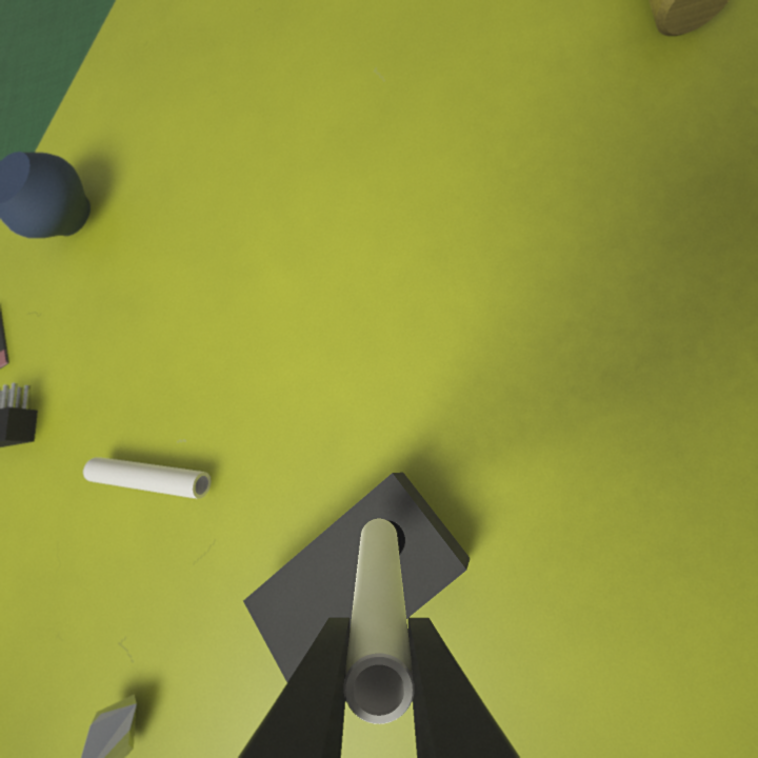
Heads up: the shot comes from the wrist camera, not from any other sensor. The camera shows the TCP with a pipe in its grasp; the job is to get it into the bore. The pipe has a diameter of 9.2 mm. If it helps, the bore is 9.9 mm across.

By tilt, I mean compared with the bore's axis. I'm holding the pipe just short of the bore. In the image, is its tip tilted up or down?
Up
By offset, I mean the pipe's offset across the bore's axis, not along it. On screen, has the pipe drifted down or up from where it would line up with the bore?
Up
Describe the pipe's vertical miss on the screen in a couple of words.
Too far up
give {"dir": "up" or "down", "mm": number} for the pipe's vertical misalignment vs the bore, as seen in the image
{"dir": "up", "mm": 2.2}
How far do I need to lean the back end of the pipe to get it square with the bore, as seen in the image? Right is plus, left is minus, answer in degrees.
-16°
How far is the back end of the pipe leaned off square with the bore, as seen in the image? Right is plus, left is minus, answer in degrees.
16°
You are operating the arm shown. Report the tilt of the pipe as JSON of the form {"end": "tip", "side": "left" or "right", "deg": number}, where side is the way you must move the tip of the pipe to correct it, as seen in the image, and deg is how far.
{"end": "tip", "side": "right", "deg": 16}
